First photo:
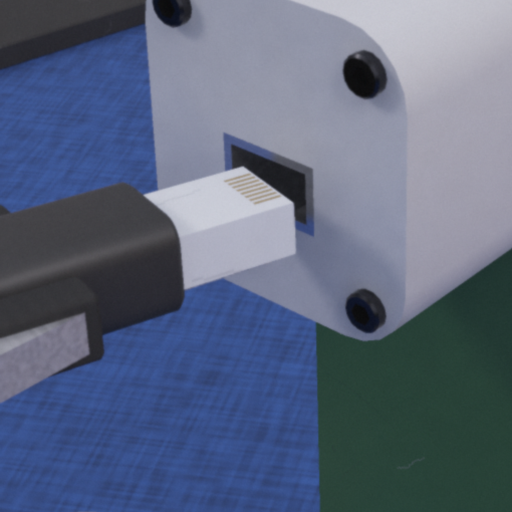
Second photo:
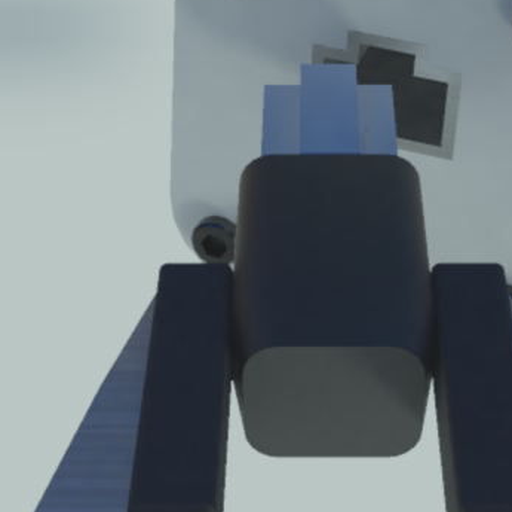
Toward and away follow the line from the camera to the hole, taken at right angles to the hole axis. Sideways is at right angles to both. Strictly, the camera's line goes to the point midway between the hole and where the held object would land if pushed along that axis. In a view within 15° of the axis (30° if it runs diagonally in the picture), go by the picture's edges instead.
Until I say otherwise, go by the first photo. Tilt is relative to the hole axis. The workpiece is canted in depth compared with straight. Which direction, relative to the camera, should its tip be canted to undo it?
Away from the camera

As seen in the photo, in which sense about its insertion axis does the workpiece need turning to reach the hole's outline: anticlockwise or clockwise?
clockwise

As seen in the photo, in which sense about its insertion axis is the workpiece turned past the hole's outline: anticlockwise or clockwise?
anticlockwise

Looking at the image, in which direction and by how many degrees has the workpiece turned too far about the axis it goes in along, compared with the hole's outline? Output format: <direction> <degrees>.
counterclockwise 3

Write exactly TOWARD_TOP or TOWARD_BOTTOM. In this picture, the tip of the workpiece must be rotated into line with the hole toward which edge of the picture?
TOWARD_TOP

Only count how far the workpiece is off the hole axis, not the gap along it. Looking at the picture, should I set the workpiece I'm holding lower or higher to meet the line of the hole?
higher

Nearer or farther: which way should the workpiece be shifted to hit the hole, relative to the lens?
Farther

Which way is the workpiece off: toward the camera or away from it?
Toward the camera, 3.2 mm.

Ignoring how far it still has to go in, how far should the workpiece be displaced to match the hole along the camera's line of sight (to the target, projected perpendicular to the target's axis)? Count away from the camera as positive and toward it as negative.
+3.2 mm
